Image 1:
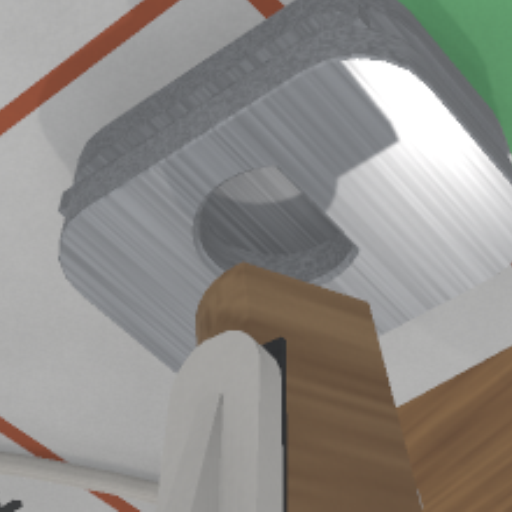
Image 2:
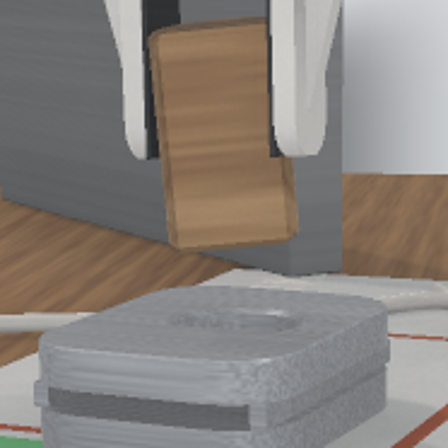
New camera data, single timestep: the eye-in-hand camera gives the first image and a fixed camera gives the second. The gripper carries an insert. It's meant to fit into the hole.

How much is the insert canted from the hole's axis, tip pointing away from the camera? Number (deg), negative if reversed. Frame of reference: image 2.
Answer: 3
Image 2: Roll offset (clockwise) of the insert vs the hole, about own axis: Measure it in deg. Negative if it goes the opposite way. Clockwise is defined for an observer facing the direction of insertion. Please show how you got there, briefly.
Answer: Across its tip, its midline runs from (176, 247) to (292, 236)
Matched to the hole, that would run from (182, 242) to (288, 241)
So it's rolled about 24° anticlockwise
Answer: -24
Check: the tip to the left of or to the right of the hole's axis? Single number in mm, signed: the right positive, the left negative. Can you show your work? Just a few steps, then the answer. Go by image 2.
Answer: Tip at (234, 241), hole at (235, 320)
Gap along the axis ≈ 14.5 mm
Pushed straight in, it lands at (235, 321)
Its miss has a component of 0.3 px to the left
Scale that way ≈ 5.5 px/mm
Offset = 0.3 / 5.5 = 0.1 mm
Answer: -0.1
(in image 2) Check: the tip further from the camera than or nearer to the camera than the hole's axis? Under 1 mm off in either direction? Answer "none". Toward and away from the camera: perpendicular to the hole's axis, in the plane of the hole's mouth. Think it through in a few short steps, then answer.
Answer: Image 2: tip at (234, 241), hole at (235, 320)
Image 1: tip at (281, 309), hole at (278, 232)
Let g be the gap along the axis, d the offset away from image 2's camera, and s the offset to the right in image 2
s ≈ -0.1 mm
In image 2 it looks 14.2 mm out along the axis: 0.98 g + 0.19 d = 14.2
In image 1 it looks 10.0 mm out along the axis: 0.69 g + 0.63 d - 0.35 s = 10.0
Solving: g = 14.5 mm, d = -0.1 mm
Answer: none
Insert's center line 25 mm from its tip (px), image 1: (308, 481)
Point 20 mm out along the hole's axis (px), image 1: (282, 343)
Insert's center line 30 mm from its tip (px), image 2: (218, 75)
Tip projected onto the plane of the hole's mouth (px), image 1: (279, 232)
